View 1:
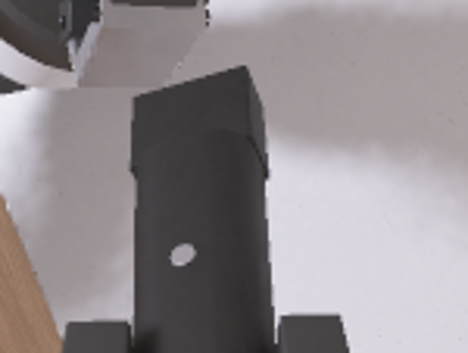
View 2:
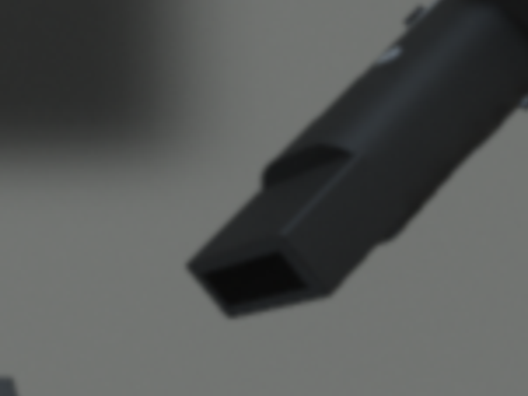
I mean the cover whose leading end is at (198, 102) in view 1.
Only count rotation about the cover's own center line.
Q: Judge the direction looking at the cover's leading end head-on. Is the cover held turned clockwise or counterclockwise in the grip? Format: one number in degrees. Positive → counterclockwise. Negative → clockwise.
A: -19
